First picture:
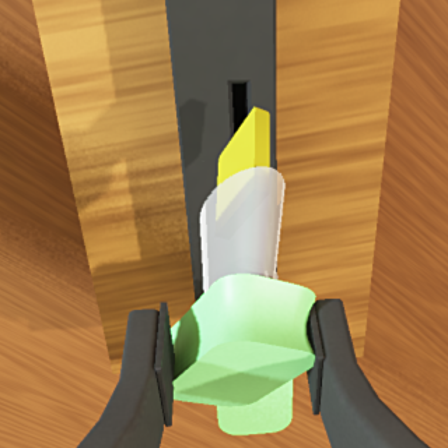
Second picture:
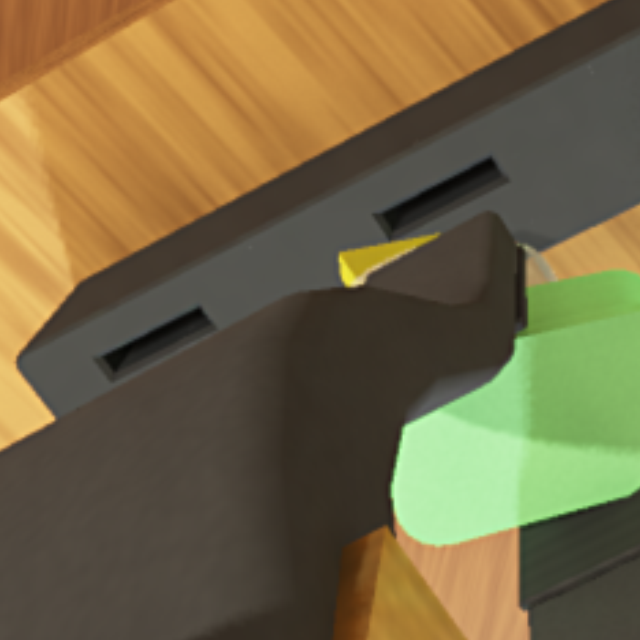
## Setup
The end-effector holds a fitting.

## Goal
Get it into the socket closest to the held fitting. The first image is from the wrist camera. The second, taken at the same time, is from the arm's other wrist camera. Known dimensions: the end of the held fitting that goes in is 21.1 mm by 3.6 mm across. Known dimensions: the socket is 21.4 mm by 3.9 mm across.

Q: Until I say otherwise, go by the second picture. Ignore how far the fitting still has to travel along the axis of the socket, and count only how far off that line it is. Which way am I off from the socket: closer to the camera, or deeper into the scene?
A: Deeper into the scene.

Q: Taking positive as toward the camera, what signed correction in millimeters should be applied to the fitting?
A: +2.6 mm

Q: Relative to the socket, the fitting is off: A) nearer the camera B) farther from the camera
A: B

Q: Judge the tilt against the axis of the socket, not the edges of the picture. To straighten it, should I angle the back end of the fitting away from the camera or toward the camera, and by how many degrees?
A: Away from the camera, 17 degrees

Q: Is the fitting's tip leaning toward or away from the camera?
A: It's leaning away from the camera.

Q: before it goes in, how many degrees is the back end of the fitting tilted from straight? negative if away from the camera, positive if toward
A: +17°

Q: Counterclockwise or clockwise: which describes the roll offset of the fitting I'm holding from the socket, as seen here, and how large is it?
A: Clockwise, 27°.

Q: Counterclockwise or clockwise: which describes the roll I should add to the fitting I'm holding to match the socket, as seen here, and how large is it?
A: Counterclockwise, 27°.

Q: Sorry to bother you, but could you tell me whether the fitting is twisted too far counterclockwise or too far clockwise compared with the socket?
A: Clockwise

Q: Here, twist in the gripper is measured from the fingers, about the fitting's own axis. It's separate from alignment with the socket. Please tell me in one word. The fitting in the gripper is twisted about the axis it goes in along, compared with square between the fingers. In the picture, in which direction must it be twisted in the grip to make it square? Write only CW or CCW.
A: CCW

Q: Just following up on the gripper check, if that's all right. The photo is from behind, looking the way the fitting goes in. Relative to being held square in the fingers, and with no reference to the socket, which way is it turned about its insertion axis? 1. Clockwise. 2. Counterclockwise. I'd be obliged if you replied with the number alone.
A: 1

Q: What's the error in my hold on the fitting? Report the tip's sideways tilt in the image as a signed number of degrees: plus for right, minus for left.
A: -20°

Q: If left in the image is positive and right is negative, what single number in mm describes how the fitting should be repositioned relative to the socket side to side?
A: -2.4 mm
